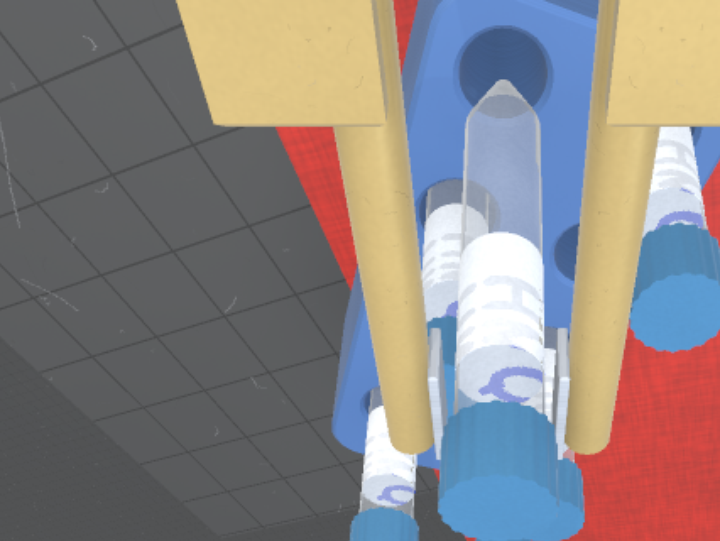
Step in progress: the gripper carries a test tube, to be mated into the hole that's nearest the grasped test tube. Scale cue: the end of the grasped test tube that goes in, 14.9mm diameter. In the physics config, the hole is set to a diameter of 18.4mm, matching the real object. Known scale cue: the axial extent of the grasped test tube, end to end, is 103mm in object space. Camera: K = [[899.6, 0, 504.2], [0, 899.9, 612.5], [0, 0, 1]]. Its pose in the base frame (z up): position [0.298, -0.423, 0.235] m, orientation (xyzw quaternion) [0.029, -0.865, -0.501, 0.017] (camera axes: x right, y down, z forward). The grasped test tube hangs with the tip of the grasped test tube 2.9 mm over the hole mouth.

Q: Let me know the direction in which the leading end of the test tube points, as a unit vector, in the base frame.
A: [0.00, -0.05, -1.00]
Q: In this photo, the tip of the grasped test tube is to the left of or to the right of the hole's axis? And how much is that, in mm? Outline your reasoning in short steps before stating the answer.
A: Leading end at (503, 88), hole at (503, 78)
Gap along the axis ≈ 2.9 mm
Pushed straight in, it lands at (503, 80)
Its miss has a component of 0.2 px to the right
Scale that way ≈ 4.85 px/mm
Offset = 0.2 / 4.85 = 0.0 mm
Answer: 0.0 mm
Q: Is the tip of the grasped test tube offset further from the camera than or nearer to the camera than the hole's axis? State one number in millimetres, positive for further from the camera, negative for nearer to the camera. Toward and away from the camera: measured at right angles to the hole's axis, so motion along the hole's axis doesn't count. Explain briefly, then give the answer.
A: Leading end at (503, 88), hole at (503, 78)
Gap along the axis ≈ 2.9 mm
Pushed straight in, it lands at (503, 80)
Its miss has a component of 1.3 px further from the camera
Scale that way ≈ 4.91 px/mm
Offset = 1.3 / 4.91 = 0.3 mm
Answer: 0.3
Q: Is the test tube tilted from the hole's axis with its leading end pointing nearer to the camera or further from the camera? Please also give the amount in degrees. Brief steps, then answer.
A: If it were straight, the test tube would be seen about 30° from end-on
It's seen about 33° from end-on
Its rear end leans 33 - 30 = 3° further from the camera, so its leading end points nearer to the camera
Answer: nearer, 3°
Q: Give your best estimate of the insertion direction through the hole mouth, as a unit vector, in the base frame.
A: [0.00, 0.00, -1.00]
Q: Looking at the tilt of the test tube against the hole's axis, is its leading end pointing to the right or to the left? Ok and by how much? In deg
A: 0°
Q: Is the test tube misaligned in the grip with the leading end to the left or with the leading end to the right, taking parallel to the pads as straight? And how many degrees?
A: 0°
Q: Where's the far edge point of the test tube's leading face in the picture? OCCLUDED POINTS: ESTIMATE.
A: (503, 96)
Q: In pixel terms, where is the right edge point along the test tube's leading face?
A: (512, 88)
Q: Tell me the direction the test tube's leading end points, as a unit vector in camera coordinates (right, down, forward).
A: [0.01, -0.89, 0.45]
